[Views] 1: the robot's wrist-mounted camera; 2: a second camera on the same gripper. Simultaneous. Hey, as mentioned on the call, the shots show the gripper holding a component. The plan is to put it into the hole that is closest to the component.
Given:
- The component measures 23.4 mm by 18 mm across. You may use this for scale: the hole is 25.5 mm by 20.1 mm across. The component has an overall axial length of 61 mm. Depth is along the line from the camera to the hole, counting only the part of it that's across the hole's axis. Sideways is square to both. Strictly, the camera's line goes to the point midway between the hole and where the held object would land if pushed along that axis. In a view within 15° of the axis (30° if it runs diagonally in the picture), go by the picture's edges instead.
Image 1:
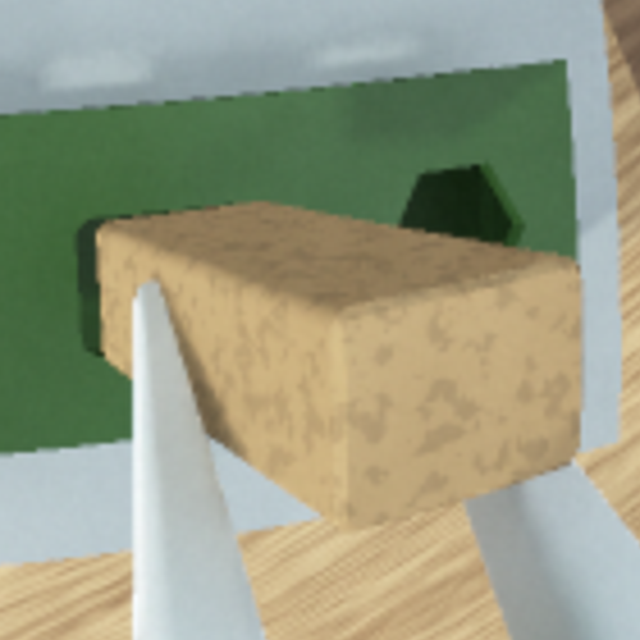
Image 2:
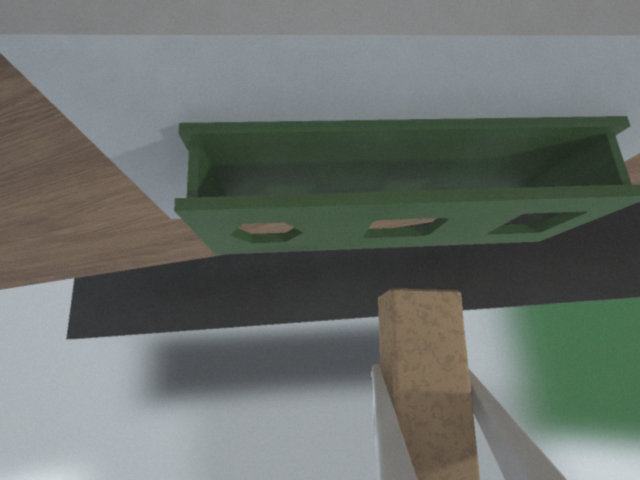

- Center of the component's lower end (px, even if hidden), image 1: (189, 281)
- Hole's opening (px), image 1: (166, 280)
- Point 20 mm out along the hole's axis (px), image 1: (207, 301)
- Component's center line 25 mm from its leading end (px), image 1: (274, 317)
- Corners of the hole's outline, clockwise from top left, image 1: (74, 220), (246, 202), (253, 336), (82, 357)
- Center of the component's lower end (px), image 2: (416, 293)
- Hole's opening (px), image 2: (403, 228)
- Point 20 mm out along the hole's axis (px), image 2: (410, 285)
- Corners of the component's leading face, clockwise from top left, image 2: (379, 295), (391, 288), (459, 290), (438, 297)
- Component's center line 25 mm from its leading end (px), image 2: (421, 371)
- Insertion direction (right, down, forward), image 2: [-0.06, -0.96, 0.26]
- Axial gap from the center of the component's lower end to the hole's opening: 22.3 mm
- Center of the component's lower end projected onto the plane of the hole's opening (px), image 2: (408, 231)
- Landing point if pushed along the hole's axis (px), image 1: (145, 260)

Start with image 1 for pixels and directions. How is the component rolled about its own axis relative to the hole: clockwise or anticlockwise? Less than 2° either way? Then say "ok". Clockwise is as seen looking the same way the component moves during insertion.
ok

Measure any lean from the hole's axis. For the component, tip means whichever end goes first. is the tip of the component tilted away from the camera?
no

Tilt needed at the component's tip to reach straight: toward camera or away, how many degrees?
Away, 5°

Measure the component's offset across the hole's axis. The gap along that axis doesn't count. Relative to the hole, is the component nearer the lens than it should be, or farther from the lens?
Nearer

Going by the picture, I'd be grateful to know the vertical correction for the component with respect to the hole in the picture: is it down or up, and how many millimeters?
Down, 1.2 mm

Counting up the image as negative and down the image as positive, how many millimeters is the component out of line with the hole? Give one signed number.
-1.2 mm

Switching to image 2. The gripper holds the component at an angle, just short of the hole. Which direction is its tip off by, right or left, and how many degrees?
Right, 4 degrees

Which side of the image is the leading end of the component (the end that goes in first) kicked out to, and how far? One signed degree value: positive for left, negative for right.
-4°

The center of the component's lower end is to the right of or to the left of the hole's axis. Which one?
Right

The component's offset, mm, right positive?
1.5 mm
